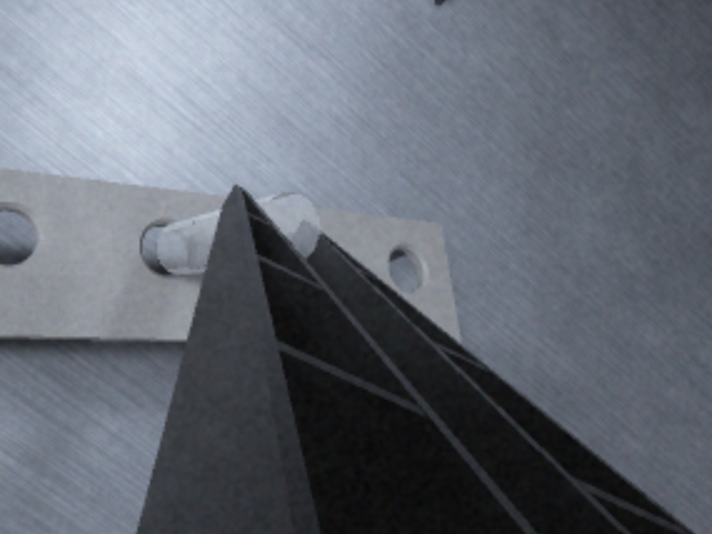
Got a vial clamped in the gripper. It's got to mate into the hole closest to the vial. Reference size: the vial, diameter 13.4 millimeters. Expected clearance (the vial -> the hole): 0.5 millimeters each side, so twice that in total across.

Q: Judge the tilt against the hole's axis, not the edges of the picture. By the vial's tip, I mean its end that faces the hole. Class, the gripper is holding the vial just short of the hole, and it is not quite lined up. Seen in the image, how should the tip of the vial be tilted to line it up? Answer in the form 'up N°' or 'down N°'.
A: down 10°
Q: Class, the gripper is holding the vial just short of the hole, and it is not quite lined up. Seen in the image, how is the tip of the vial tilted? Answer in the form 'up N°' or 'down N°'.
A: up 10°
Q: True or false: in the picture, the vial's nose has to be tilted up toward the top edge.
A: False
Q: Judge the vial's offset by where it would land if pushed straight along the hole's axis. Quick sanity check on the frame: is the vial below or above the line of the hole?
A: Below
